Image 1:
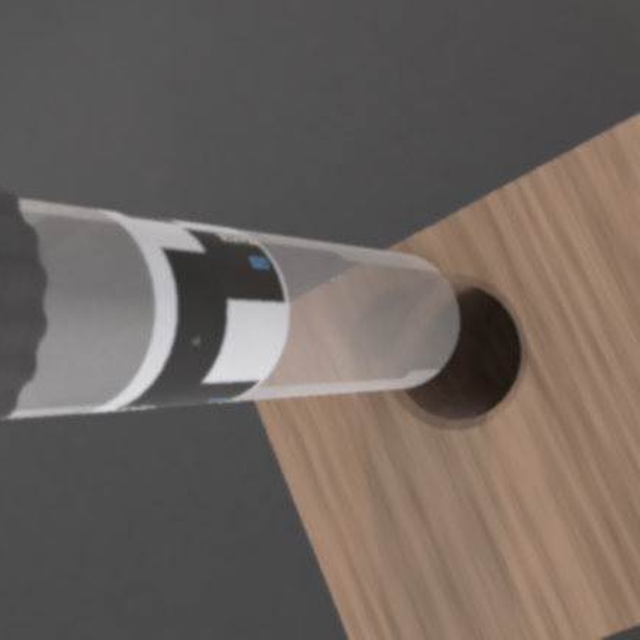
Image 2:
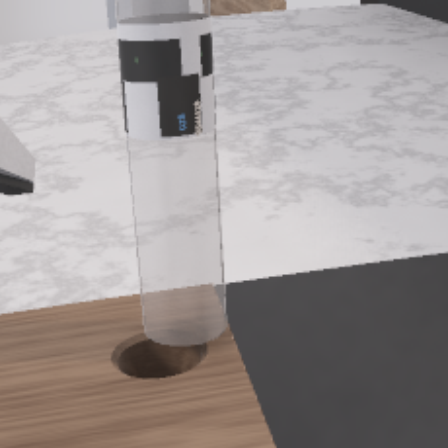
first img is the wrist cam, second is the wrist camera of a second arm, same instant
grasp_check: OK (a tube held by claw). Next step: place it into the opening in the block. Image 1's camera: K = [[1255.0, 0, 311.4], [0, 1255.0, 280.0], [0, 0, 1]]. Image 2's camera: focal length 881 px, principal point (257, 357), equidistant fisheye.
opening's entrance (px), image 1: (452, 351)
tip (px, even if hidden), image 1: (398, 320)
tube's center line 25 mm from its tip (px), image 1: (343, 319)
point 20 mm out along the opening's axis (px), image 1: (416, 353)
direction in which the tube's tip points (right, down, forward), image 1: [0.49, 0.04, 0.87]
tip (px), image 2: (185, 329)
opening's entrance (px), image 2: (159, 352)
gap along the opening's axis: 4 mm
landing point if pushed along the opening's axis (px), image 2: (186, 339)
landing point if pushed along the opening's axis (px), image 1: (405, 321)
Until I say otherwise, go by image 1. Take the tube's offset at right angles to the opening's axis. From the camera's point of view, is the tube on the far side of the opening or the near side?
The far side
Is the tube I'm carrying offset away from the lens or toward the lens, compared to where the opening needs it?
It's offset away from the lens.
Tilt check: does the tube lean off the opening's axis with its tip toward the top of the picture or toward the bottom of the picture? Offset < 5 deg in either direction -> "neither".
neither
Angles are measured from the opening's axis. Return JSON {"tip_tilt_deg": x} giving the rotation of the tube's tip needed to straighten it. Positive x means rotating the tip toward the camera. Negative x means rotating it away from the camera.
{"tip_tilt_deg": -2}
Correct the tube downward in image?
Yes
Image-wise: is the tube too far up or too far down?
Too far up
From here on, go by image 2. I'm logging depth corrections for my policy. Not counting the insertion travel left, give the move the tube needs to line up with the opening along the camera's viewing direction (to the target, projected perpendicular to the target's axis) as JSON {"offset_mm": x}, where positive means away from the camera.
{"offset_mm": -8}
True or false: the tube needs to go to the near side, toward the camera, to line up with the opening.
True
